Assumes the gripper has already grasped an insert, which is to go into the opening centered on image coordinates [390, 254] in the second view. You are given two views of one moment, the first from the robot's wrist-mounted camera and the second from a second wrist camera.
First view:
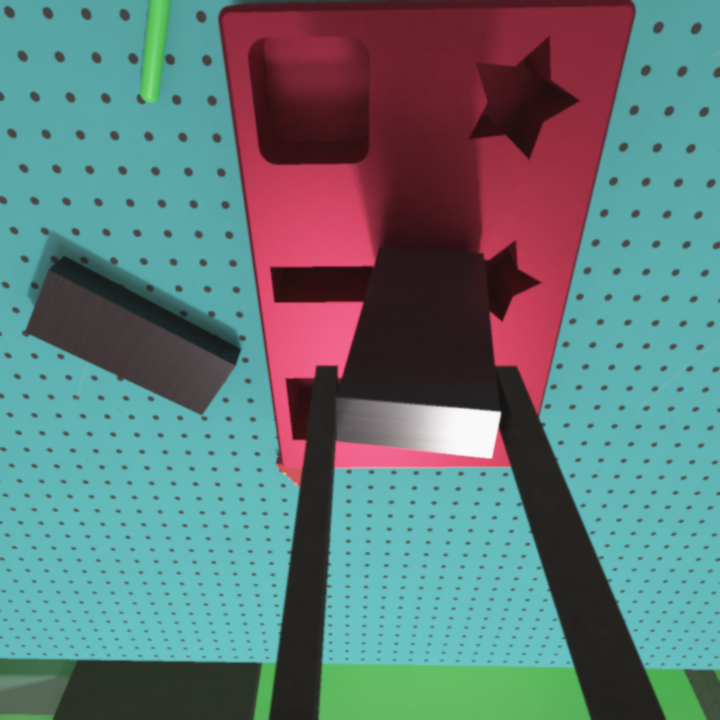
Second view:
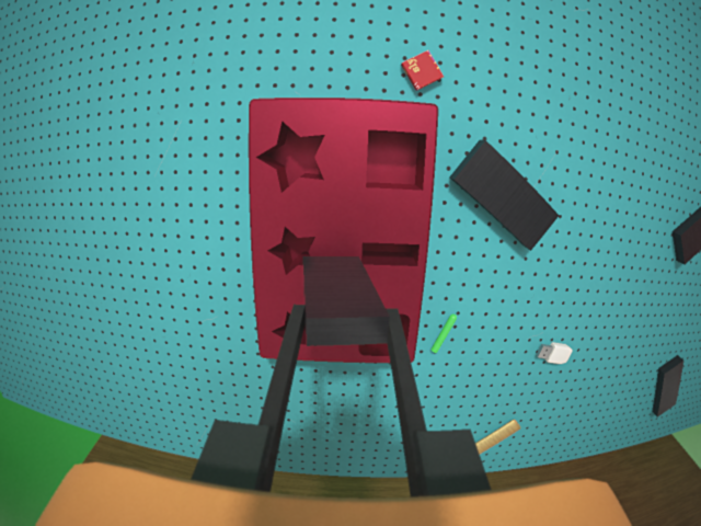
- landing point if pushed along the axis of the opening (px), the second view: (330, 264)
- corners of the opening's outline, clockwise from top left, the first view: (269, 266), (373, 265), (373, 302), (274, 303)
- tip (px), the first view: (429, 268)
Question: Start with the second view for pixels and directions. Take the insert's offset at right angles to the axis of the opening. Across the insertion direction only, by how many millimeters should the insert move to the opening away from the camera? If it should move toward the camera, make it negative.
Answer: -3.2 mm
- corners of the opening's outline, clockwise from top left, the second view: (362, 242), (419, 244), (417, 266), (361, 264)
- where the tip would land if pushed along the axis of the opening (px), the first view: (428, 263)
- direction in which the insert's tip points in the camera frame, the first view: [0.15, -0.57, 0.81]
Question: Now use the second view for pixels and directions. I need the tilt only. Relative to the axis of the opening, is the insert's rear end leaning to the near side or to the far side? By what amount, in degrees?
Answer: far side, 0.9 degrees
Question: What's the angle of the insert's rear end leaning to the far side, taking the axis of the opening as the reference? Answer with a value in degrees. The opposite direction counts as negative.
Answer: +0.9
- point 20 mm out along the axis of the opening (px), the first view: (318, 313)
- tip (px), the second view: (330, 266)
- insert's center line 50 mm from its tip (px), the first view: (421, 349)
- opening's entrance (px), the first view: (322, 284)
